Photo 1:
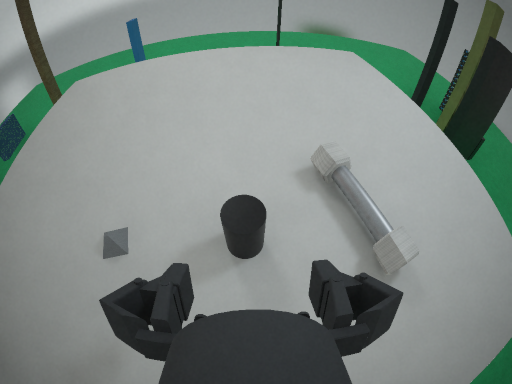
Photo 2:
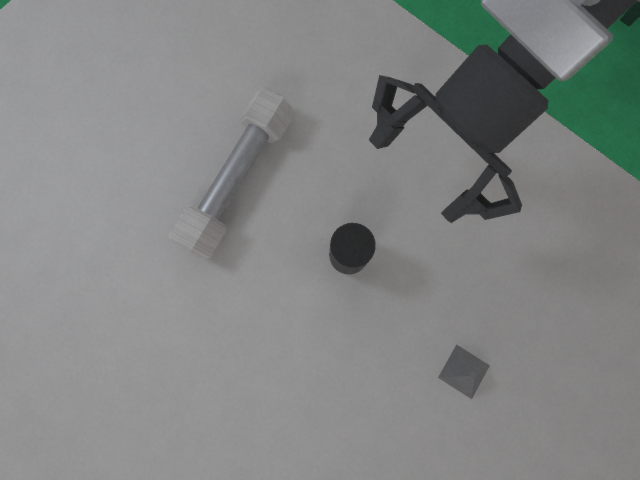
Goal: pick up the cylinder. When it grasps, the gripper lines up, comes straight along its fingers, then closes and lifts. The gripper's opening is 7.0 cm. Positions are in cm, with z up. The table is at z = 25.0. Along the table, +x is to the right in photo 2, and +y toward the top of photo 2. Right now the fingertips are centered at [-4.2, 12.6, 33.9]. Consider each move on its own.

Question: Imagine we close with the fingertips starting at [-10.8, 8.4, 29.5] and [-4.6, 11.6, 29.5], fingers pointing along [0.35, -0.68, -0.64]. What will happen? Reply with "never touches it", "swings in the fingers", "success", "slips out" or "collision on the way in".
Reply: collision on the way in

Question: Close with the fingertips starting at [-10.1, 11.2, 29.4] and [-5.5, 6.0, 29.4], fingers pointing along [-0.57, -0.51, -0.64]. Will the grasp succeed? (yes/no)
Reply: yes

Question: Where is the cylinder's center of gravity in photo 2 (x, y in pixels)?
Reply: [350, 250]

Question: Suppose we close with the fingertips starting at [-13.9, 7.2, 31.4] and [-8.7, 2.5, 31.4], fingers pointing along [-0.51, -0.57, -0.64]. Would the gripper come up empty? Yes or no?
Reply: Yes

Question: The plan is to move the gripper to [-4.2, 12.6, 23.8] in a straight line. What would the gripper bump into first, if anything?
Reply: The table

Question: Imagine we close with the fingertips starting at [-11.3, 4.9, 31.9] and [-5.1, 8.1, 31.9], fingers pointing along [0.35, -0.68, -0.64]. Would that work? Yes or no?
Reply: No

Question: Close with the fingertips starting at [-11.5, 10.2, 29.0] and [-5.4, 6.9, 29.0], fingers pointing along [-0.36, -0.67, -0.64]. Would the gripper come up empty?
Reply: No

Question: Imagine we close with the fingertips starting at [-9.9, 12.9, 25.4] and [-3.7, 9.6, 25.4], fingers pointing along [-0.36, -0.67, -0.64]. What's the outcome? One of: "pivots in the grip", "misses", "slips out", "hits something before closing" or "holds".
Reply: hits something before closing

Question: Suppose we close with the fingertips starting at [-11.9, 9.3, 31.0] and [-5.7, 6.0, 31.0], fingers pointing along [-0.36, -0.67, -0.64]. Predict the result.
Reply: It's held firmly, and lifts cleanly.

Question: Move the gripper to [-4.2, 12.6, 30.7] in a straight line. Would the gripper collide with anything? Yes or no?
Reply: No
